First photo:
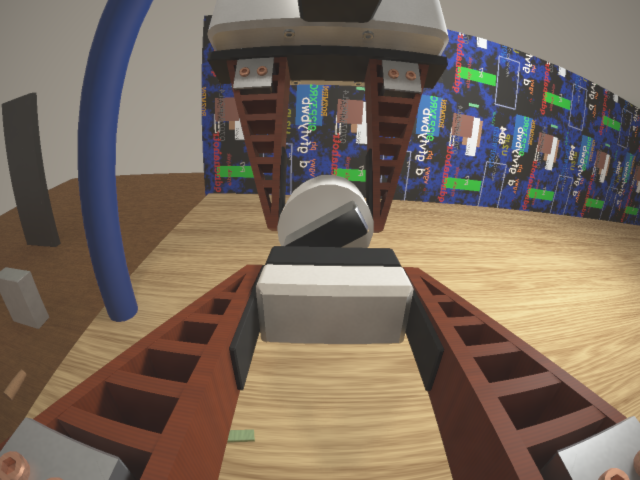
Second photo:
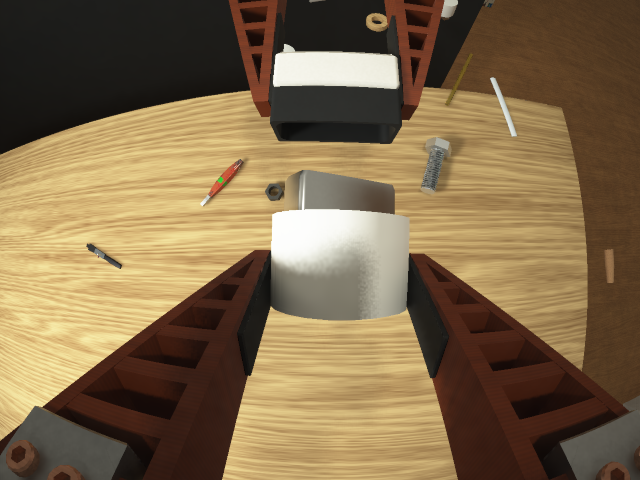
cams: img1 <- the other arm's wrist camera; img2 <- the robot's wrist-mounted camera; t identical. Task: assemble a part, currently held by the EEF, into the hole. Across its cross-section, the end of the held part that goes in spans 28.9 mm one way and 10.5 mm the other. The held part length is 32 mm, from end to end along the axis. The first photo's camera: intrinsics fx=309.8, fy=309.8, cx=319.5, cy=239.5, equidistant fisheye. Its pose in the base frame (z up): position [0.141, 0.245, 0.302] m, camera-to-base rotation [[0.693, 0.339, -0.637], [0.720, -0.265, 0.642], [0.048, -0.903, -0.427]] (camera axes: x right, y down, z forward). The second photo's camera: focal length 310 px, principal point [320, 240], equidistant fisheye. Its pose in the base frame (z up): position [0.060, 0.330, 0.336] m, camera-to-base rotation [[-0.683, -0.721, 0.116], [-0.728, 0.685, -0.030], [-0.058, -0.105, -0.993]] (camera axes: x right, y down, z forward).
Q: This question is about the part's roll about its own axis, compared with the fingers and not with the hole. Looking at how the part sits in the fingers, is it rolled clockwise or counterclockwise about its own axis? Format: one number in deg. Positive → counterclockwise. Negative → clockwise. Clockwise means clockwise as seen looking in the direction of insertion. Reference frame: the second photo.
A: -30.8

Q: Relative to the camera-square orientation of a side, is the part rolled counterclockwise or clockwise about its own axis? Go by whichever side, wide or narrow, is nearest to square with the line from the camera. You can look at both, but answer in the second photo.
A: clockwise

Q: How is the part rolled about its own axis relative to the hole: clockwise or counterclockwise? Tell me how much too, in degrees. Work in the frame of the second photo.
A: clockwise, 30.8°

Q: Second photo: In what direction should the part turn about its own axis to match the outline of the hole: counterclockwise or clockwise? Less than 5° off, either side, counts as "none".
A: counterclockwise

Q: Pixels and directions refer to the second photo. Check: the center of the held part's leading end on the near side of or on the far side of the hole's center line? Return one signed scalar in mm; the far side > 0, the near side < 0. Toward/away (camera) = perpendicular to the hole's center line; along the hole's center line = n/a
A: -5

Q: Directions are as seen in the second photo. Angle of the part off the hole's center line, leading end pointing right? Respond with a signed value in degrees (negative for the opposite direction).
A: 0.4

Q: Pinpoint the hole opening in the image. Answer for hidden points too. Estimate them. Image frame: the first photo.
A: [332, 273]

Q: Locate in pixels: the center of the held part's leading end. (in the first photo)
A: [325, 240]

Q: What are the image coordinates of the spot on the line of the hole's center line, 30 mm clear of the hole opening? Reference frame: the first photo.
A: [330, 238]

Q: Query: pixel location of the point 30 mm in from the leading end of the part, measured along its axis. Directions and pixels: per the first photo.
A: [325, 215]

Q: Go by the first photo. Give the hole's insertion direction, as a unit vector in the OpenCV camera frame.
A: [-0.01, 0.35, -0.94]

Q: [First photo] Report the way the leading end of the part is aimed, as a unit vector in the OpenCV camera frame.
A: [-0.02, 0.35, -0.94]

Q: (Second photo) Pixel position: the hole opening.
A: [335, 132]

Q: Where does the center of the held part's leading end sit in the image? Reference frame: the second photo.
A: [342, 180]

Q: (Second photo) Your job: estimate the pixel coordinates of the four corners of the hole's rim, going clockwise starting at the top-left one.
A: [274, 122], [397, 125], [387, 142], [281, 140]

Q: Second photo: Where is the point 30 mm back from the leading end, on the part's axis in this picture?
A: [339, 296]

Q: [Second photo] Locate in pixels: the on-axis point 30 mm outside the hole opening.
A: [333, 237]

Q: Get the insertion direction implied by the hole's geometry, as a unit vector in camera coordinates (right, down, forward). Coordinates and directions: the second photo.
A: [0.02, -1.00, 0.02]

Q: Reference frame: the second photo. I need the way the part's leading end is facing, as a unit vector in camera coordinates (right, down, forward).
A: [0.03, -1.00, 0.02]

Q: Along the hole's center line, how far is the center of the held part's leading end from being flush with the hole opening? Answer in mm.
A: 15 mm

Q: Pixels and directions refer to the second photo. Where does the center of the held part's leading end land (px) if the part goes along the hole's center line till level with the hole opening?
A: [343, 126]

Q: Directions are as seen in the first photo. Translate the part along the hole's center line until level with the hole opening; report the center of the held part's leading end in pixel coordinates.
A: [325, 258]

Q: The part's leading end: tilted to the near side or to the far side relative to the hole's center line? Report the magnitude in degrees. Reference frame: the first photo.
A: far side, 0.1°
